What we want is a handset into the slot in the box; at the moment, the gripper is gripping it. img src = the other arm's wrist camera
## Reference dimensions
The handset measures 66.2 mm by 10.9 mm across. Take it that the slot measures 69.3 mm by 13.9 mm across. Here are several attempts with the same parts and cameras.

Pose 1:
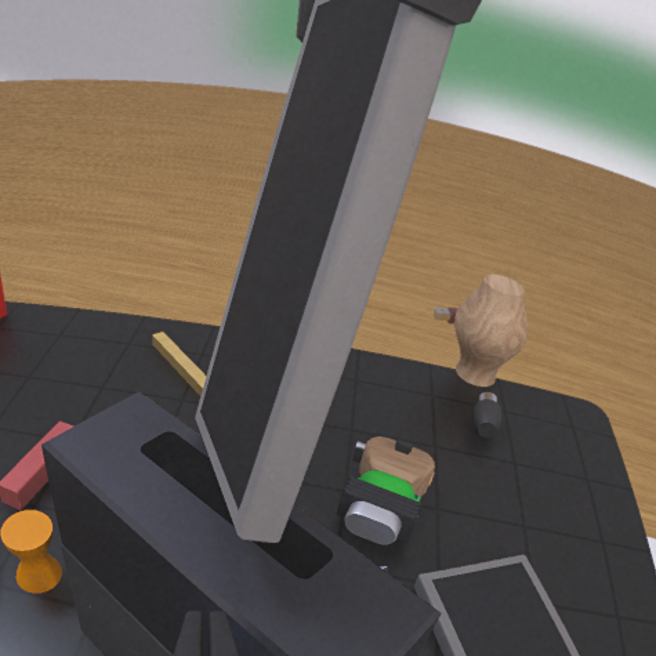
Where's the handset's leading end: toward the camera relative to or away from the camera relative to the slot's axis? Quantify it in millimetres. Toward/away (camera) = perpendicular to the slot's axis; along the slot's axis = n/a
0.2 mm away

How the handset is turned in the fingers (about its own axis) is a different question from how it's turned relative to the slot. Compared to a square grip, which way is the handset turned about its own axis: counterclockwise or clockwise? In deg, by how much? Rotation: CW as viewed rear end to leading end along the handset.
3.2° counterclockwise
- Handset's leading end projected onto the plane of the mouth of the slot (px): (228, 497)

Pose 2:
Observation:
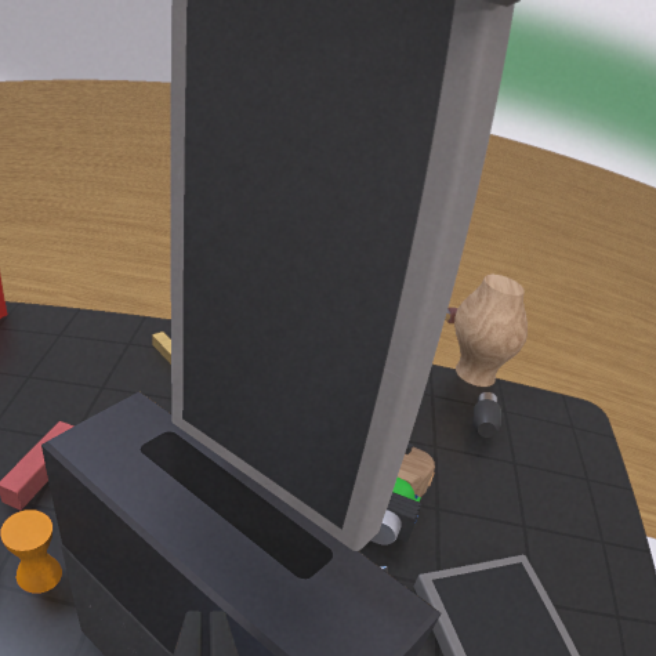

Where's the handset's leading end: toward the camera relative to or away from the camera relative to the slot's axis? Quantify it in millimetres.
4.9 mm toward
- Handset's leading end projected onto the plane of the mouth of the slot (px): (263, 514)
